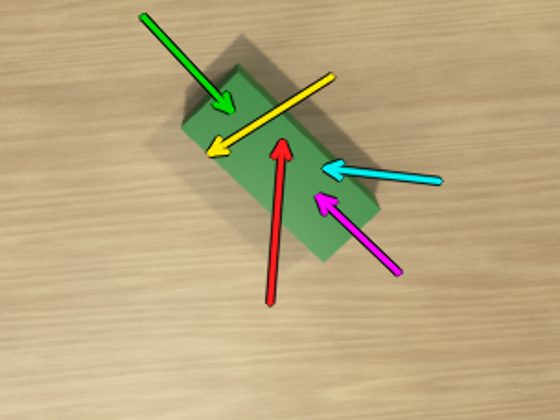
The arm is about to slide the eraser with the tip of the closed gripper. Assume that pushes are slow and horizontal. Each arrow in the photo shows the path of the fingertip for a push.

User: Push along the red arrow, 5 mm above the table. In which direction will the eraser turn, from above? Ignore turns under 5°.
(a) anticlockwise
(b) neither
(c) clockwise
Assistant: a
